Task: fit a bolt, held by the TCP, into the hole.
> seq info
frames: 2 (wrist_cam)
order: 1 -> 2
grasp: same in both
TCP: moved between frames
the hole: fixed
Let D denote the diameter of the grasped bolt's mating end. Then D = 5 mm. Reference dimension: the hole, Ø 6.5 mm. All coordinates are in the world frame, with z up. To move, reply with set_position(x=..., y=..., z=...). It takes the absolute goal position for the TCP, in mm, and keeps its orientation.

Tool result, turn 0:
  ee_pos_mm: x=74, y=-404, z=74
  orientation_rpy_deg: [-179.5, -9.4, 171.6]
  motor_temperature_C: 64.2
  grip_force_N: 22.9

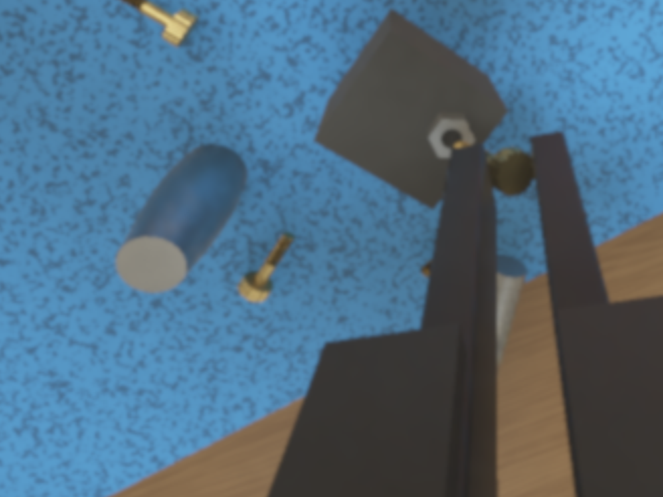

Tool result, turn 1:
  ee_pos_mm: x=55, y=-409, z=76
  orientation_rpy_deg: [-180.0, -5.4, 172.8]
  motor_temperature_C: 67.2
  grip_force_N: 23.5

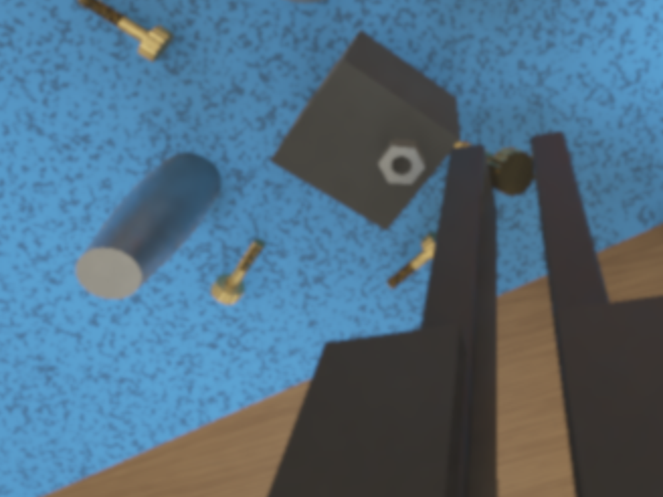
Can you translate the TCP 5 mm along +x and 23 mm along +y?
set_position(x=60, y=-386, z=76)
